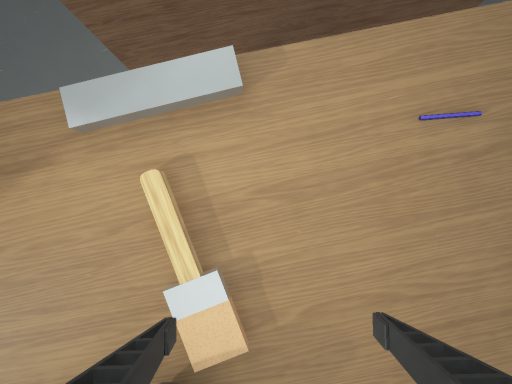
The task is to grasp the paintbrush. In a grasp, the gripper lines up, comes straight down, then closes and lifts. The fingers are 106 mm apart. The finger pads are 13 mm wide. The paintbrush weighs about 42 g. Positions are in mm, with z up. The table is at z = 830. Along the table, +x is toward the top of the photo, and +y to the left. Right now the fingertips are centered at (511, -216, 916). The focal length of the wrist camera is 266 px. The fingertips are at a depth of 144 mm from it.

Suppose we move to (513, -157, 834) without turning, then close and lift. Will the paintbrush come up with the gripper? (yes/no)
yes

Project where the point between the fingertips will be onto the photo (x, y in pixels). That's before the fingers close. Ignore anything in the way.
(197, 276)

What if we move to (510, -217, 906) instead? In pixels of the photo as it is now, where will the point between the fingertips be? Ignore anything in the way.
(274, 319)

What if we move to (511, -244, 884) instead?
(313, 302)

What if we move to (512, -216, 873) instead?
(269, 294)
